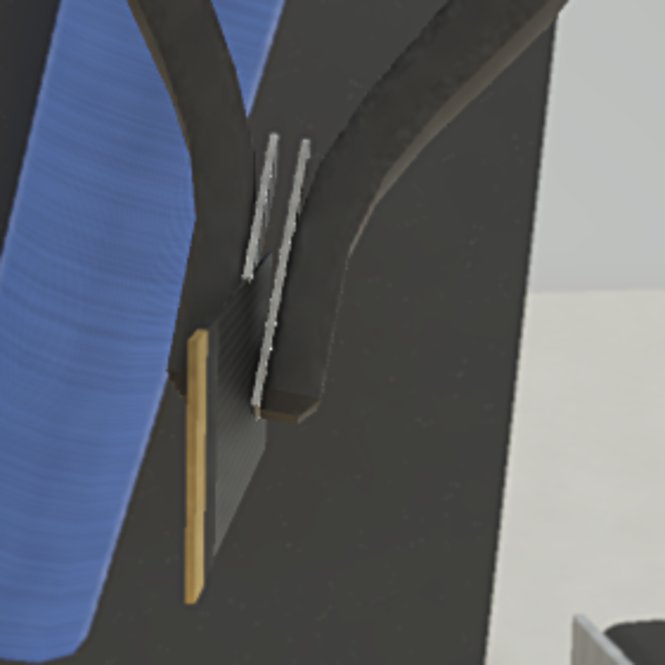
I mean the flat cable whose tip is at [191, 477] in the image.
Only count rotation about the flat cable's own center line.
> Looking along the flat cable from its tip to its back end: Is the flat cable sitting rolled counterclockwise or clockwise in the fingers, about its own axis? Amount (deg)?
counterclockwise, 8 degrees
